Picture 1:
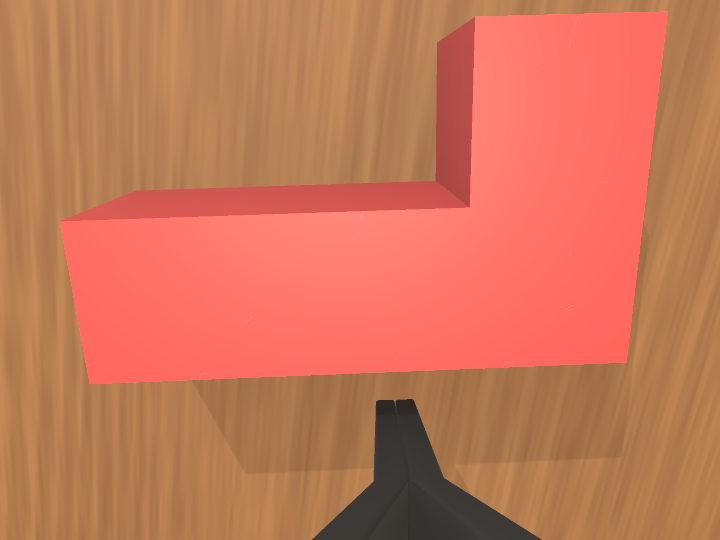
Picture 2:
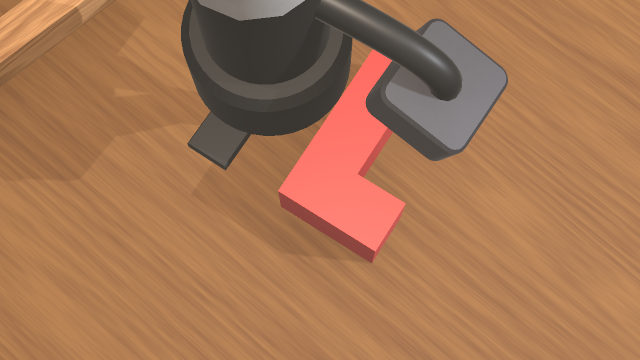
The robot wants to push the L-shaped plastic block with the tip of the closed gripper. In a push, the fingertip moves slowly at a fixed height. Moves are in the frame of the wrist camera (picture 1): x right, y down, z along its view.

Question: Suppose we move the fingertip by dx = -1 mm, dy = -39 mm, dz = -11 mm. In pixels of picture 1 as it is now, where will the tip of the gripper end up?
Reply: (395, 274)

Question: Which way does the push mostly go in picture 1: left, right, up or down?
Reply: up

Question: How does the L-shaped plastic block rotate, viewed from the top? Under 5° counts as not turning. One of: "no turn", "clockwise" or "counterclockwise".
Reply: no turn
